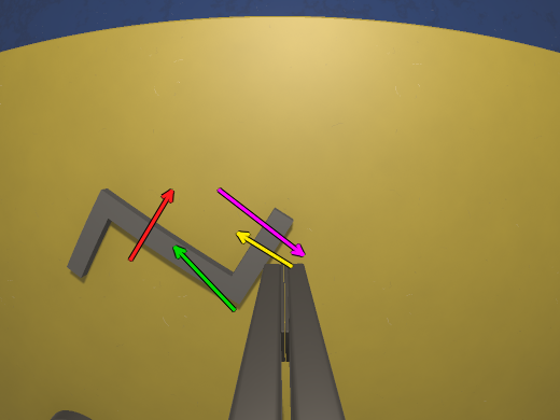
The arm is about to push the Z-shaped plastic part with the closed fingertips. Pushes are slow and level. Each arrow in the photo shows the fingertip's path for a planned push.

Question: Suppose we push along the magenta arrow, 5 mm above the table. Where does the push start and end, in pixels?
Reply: From (219, 190) to (302, 254)

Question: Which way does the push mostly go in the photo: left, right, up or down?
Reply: right

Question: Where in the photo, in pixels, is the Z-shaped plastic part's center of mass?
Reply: (169, 245)

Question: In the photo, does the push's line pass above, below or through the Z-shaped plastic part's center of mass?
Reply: Above it

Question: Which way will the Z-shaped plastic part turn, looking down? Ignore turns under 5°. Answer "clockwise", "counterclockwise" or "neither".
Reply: clockwise
